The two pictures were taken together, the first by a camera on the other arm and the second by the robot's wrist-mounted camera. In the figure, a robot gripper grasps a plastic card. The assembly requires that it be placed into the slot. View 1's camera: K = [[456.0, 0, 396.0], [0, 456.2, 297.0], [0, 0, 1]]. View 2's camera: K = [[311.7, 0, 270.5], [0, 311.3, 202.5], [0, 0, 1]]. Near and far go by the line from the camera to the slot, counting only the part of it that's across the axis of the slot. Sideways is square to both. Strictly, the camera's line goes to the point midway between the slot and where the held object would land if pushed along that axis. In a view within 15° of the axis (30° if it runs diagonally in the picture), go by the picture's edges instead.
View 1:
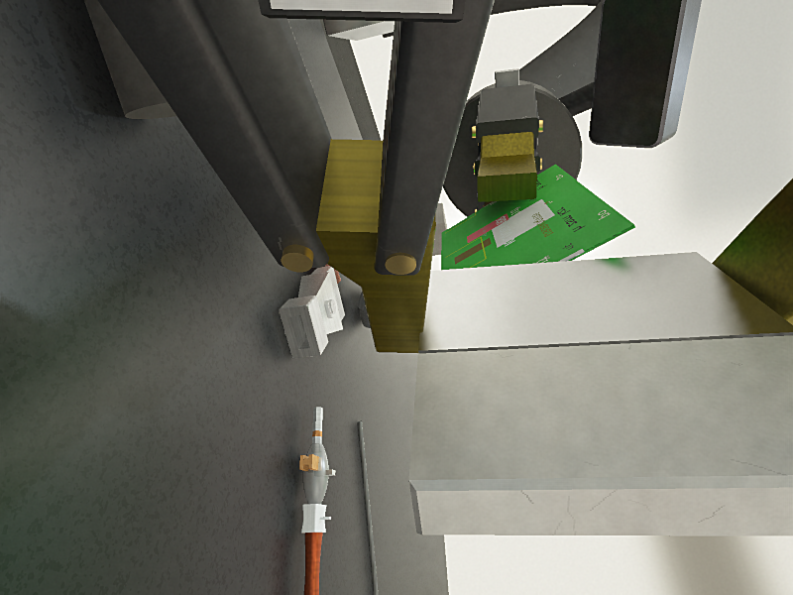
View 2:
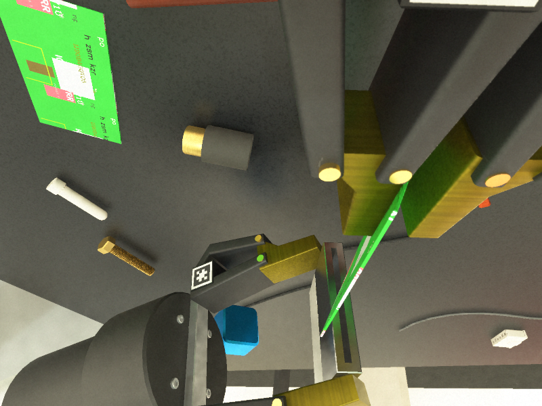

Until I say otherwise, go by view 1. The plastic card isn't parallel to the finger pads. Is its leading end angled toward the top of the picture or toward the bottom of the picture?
up
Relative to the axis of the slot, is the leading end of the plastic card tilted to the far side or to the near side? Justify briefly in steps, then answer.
Leading end at [531, 280]
50 mm back along its center line: [507, 224]
If it were straight, that would be at [506, 219]
The difference has a component of 5.3 px to the far side
At about 2.66 px/mm, that's 5.3 / 2.66 = 2.0 mm
Its back end leans asin(2.0 / 50) = 2° that way, so its leading end points to the near side
Answer: near side
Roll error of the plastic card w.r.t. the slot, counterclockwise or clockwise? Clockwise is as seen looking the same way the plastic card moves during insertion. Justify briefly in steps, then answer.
Across its leading end, its midline runs from [445, 326] to [629, 229]
Matched to the slot, that would run from [431, 287] to [637, 273]
So it's rolled about 27° clockwise
Answer: clockwise
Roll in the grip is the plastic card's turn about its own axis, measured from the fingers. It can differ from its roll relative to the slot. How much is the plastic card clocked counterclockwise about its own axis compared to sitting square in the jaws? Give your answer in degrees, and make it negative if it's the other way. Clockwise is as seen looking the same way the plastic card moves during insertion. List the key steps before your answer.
Across its leading end, its midline runs from [445, 326] to [629, 229]
Square in the fingers, that would run from [431, 287] to [637, 274]
So it's rolled about 27° clockwise
Answer: -27
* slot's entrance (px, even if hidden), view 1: [554, 280]
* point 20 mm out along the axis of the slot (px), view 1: [538, 250]
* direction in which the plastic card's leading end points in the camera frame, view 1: [-0.09, 0.43, -0.90]
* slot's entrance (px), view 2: [340, 298]
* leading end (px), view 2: [342, 285]
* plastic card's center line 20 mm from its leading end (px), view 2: [353, 265]
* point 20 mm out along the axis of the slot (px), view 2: [349, 278]
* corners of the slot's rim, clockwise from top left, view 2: [331, 247], [336, 247], [351, 362], [344, 362]
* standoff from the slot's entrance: 3.0 mm
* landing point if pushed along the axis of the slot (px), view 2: [341, 288]
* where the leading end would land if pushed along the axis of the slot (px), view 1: [533, 286]
